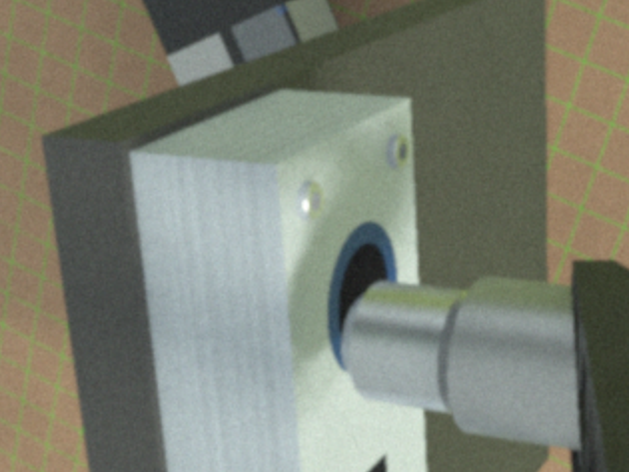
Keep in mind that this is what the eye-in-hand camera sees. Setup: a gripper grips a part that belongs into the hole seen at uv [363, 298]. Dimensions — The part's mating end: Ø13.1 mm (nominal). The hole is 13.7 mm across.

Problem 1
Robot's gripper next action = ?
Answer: Move the part 4.6 mm up in the image and 15.9 mm away from the camera. Then push it straight in.
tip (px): [361, 338]
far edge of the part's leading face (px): [379, 340]
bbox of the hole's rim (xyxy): [337, 242, 388, 353]
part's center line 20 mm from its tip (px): [532, 361]
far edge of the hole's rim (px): [387, 302]
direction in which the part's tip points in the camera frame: [-0.92, -0.11, 0.38]
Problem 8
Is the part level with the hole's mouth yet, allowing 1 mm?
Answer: no
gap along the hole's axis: 8.1 mm
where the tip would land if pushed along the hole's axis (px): [296, 329]
